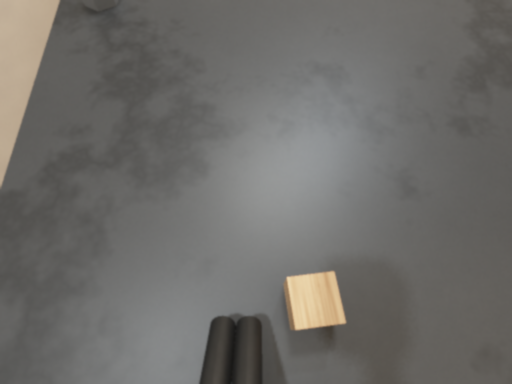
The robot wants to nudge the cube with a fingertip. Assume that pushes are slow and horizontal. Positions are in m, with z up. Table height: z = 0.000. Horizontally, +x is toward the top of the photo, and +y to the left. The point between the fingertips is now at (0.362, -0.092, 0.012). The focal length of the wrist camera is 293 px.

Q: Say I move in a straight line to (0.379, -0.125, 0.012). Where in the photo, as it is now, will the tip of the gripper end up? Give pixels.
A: (309, 282)

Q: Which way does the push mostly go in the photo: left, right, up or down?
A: right

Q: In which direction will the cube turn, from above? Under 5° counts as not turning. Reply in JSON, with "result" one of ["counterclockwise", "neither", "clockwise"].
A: {"result": "clockwise"}
